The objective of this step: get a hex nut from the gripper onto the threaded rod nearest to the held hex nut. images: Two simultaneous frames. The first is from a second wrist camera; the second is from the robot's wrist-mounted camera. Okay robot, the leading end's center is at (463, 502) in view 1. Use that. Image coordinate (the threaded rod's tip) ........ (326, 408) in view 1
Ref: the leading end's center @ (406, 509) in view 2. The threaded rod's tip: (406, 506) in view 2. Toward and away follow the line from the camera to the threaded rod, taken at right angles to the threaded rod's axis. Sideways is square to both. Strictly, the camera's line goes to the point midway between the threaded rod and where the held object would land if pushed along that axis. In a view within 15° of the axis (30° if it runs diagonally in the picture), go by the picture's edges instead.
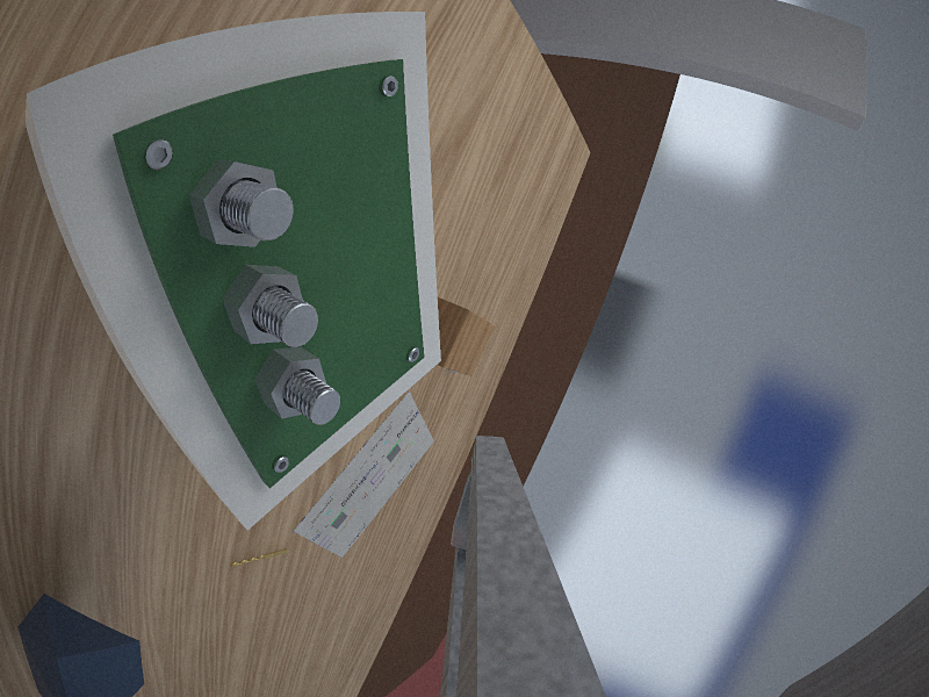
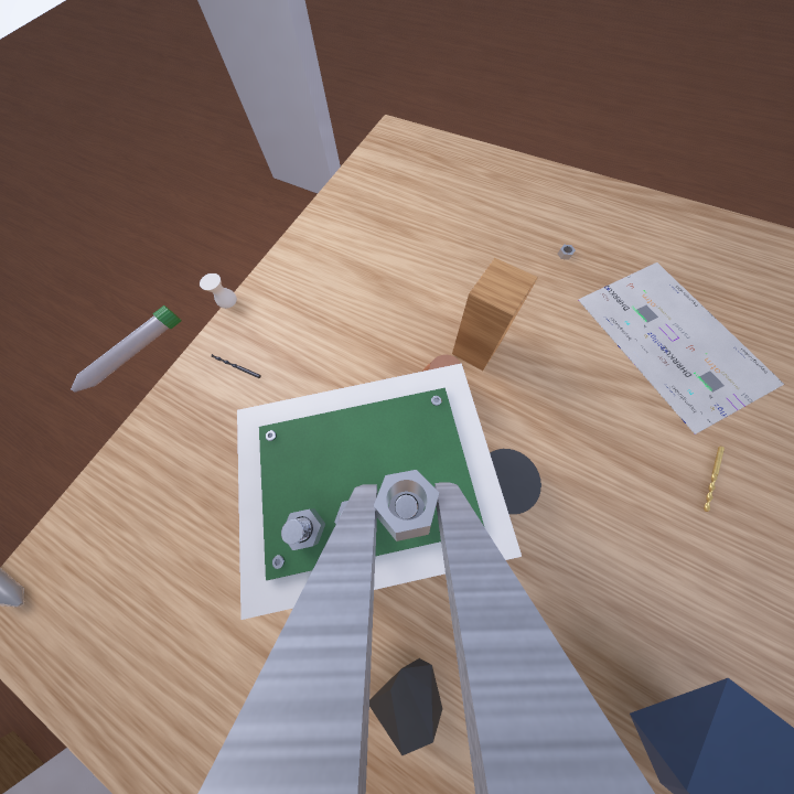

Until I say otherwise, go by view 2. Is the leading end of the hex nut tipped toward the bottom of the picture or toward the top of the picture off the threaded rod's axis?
Down
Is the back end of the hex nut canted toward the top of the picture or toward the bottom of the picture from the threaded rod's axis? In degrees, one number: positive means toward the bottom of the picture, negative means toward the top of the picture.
-21
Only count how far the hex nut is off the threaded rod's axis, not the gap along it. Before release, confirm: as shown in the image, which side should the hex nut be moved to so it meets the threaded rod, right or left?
Left
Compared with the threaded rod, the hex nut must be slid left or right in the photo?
Left
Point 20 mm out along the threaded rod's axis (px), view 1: (402, 460)
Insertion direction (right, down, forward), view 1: [-0.81, -0.38, 0.46]
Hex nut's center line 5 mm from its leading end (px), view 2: (406, 502)
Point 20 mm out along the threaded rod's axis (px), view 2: (405, 508)
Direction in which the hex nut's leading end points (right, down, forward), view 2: [0.02, 0.64, 0.76]
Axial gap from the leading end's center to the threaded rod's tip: 3.3 cm
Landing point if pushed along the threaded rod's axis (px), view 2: (408, 506)
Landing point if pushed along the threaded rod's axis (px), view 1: (326, 410)
